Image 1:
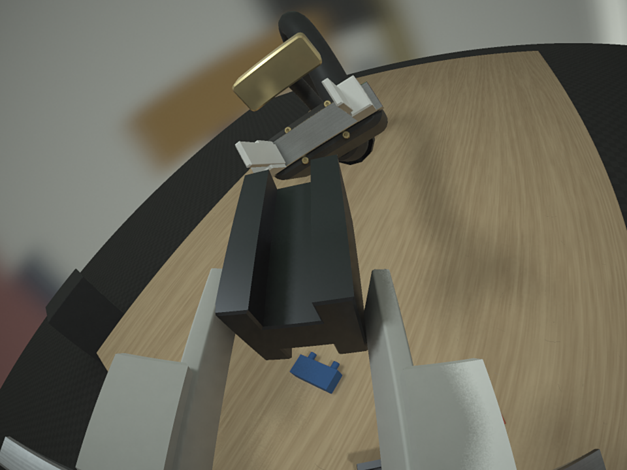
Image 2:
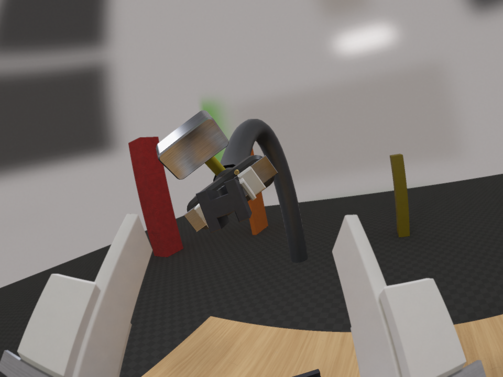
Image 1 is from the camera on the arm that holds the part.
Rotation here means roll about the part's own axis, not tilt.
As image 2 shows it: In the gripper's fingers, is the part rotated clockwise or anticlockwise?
Clockwise
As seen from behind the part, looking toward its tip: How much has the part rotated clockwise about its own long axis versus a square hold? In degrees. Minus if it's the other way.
-14
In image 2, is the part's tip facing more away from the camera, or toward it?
Toward
